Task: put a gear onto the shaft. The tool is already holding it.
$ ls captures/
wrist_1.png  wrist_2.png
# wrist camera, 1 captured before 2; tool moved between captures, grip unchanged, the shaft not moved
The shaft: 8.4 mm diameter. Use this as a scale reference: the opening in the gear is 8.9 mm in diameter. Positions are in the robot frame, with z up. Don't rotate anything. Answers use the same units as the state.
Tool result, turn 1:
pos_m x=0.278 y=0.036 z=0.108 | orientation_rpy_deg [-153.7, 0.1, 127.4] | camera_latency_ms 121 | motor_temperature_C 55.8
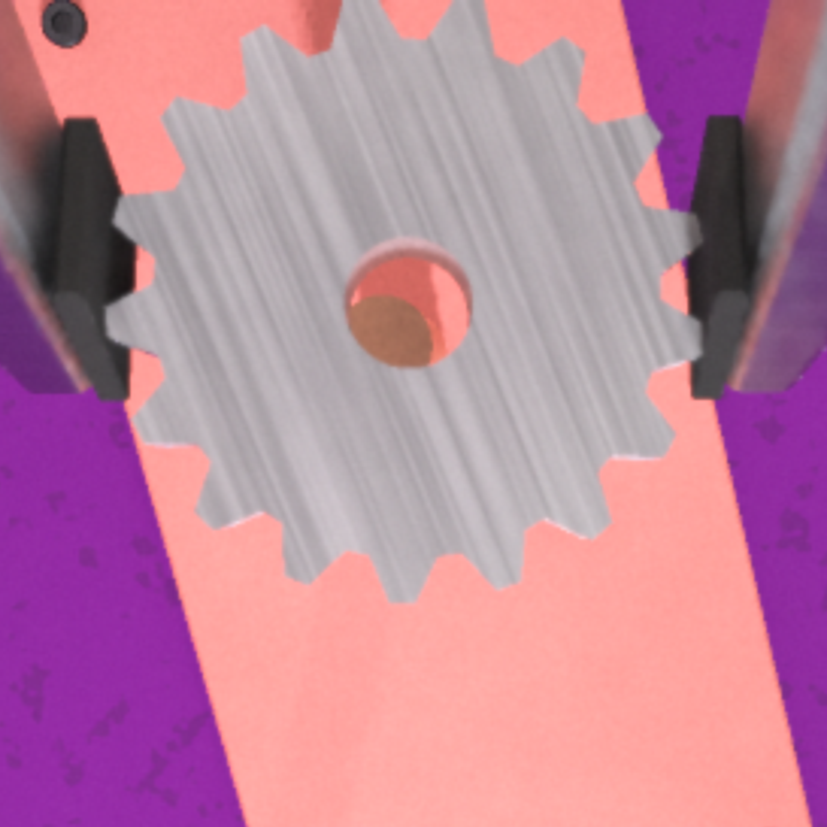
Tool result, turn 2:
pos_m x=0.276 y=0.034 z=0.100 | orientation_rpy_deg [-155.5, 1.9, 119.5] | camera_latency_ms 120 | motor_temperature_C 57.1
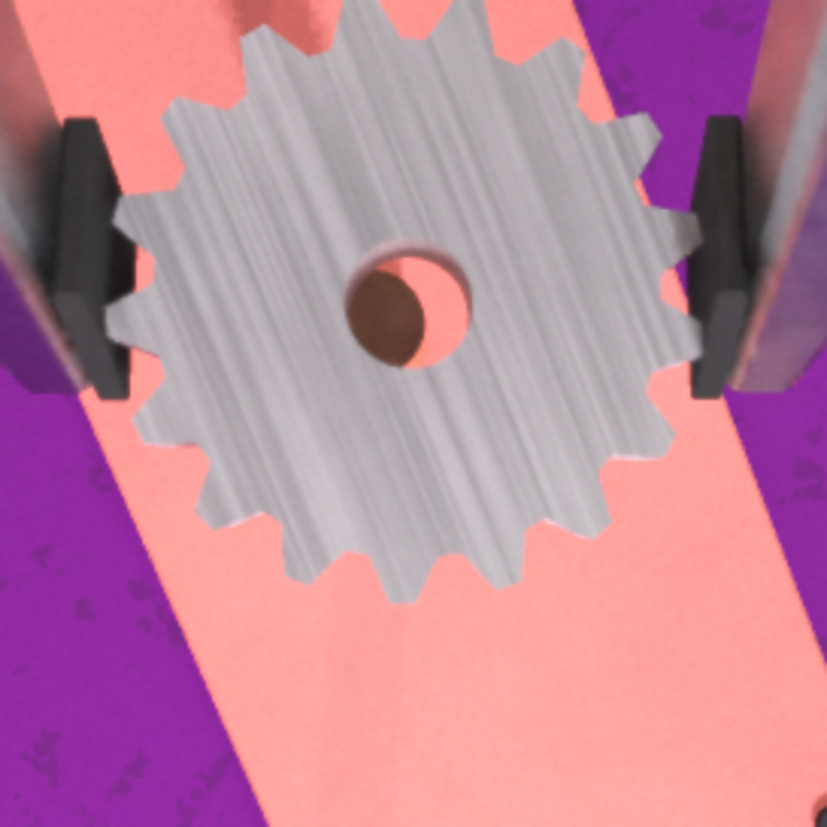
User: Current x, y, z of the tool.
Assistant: x=0.276 y=0.034 z=0.100
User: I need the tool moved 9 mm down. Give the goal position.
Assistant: x=0.276 y=0.034 z=0.091
